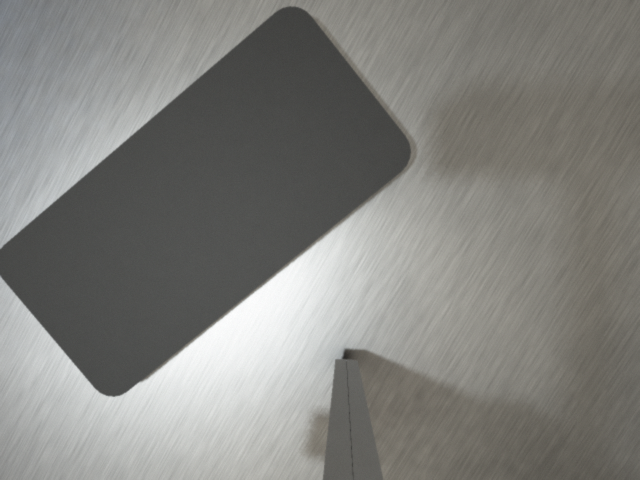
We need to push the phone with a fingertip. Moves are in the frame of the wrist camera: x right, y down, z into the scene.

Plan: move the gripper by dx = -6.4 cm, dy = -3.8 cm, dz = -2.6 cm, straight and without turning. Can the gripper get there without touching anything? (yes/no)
yes
